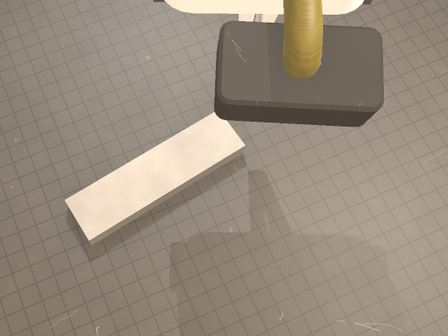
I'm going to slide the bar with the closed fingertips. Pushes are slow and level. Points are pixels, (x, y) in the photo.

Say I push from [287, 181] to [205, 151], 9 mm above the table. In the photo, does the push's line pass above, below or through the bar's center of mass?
Above it

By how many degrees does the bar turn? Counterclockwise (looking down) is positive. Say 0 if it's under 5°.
16
